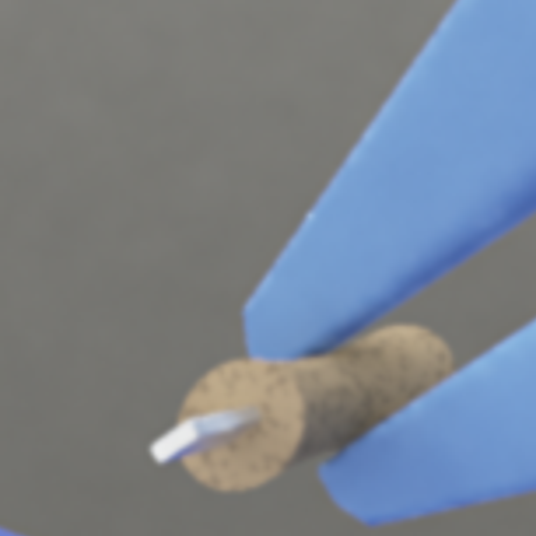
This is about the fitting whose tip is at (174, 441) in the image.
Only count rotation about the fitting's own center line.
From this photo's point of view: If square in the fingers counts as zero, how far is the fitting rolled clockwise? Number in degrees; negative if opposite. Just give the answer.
-0.5
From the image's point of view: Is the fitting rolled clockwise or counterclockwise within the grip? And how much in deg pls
counterclockwise, 0.5°
